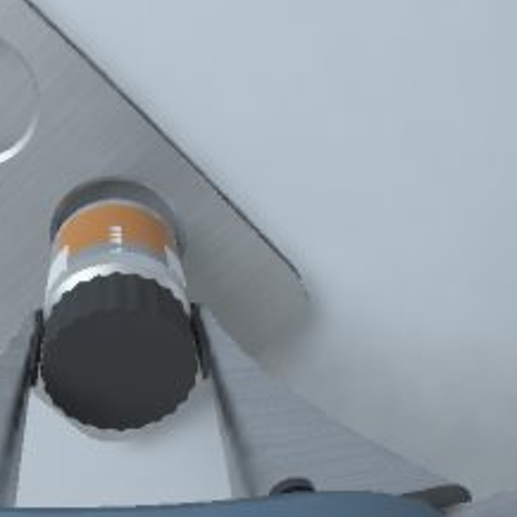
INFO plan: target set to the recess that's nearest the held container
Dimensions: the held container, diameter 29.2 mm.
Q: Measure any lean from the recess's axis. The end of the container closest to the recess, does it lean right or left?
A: It leans left.
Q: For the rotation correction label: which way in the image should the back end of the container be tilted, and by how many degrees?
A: Left, 7°
